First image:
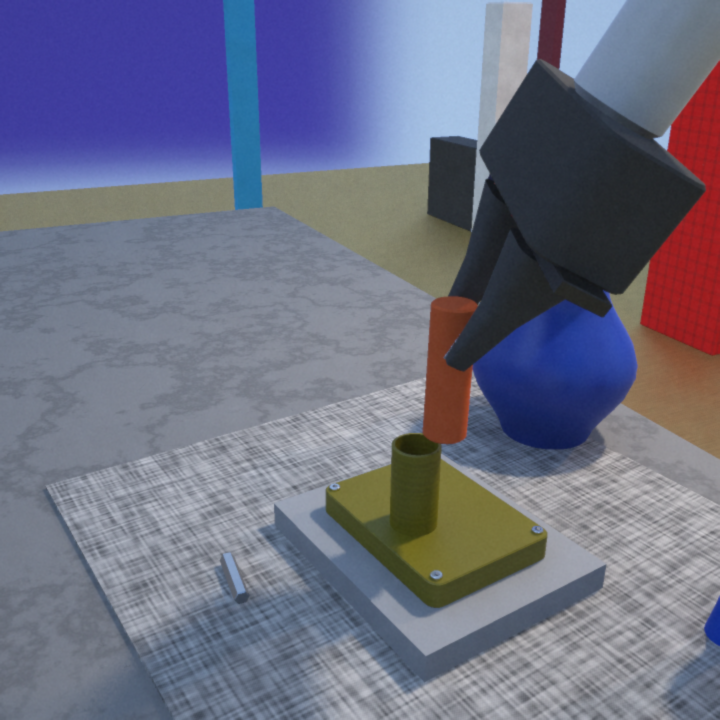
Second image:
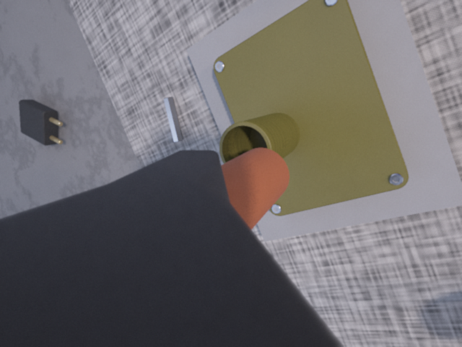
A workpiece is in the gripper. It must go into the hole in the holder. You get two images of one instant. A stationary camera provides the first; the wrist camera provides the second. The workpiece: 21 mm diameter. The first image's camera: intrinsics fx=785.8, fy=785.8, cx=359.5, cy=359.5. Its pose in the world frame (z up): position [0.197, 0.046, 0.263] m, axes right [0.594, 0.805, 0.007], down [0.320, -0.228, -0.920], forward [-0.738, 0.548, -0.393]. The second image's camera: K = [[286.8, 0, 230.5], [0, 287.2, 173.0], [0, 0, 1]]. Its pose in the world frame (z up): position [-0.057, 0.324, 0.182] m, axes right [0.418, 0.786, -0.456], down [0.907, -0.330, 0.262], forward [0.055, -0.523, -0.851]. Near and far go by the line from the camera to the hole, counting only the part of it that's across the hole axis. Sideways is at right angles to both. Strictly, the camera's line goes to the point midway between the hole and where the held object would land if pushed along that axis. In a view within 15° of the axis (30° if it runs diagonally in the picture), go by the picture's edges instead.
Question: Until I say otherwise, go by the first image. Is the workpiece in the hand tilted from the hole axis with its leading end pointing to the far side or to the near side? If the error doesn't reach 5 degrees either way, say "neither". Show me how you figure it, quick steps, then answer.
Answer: If it were straight, the workpiece would be seen about 62° from end-on
It's seen about 62° from end-on
Its rear end leans 62 - 62 = 0°
Answer: neither
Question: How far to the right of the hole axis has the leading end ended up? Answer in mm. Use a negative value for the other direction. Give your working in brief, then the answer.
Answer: Leading end at [444, 434], hole at [416, 444]
Gap along the axis ≈ 8.0 mm
Pushed straight in, it lands at [443, 449]
Its miss has a component of 27.2 px right
Scale that way ≈ 2.07 px/mm
Offset = 27.2 / 2.07 = 13.1 mm
Answer: 13.1
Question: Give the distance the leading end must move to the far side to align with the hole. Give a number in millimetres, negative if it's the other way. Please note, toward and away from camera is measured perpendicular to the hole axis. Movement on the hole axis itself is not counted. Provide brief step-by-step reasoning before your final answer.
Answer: The first image: leading end at [444, 434], hole at [416, 444]
The second image: leading end at [263, 174], hole at [244, 150]
Let g be the gap along the axis, d the offset away from the first image's camera, and s the offset to the right in the first image
s ≈ 13.1 mm
In the first image it looks 5.3 mm out along the axis: 0.87 g + 0.49 d - 0.01 s = 5.3
In the second image it looks -3.0 mm out along the axis: 0.46 g - 0.6 d - 0.65 s = -3.0
Solving: g = 8.0 mm, d = -3.1 mm
Answer: 3.1
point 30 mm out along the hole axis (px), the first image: [418, 388]
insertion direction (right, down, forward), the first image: [-0.01, 0.92, 0.39]
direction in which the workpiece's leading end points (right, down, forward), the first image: [-0.03, 0.92, 0.39]
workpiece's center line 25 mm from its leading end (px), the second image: [235, 195]
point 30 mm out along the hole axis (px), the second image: [206, 168]
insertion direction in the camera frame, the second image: [0.46, -0.26, 0.85]
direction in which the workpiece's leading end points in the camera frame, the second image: [0.44, -0.26, 0.86]
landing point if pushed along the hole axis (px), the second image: [270, 169]
